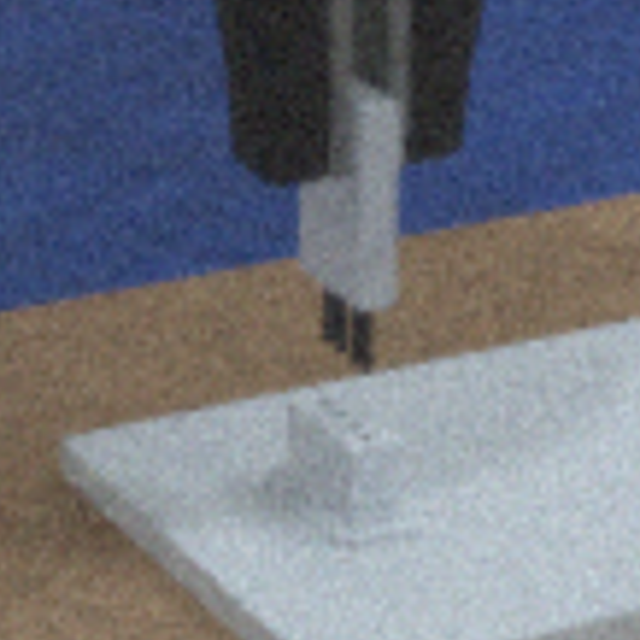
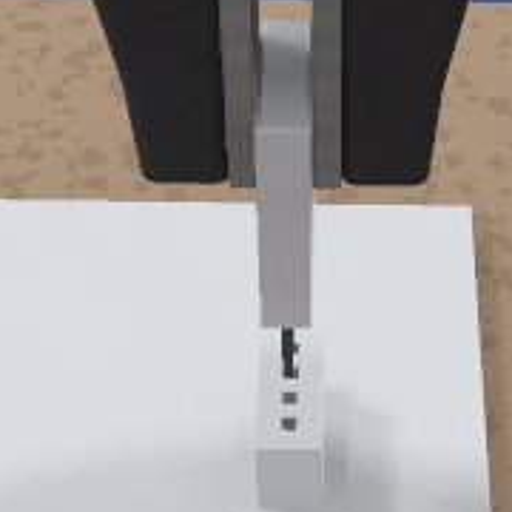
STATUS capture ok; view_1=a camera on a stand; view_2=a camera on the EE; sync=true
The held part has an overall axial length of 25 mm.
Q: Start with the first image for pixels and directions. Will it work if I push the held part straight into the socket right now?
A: Yes. It's lined up and straight, so slide it straight in.
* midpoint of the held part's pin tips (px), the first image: (347, 356)
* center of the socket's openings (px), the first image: (346, 419)
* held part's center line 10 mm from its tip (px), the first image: (348, 251)
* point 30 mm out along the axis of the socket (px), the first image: (351, 101)
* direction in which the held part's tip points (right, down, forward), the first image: [-0.07, 0.94, 0.33]
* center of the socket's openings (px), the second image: (290, 384)
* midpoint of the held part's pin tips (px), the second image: (289, 332)
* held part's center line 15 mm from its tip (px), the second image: (287, 188)
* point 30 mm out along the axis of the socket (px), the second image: (284, 86)
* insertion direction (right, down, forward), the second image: [-0.03, 0.70, 0.72]
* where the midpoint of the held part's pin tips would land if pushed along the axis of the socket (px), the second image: (290, 384)
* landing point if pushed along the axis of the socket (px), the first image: (346, 419)
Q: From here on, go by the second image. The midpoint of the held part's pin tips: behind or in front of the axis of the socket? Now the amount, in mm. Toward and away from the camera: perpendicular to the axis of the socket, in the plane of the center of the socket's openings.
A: 0.0 mm
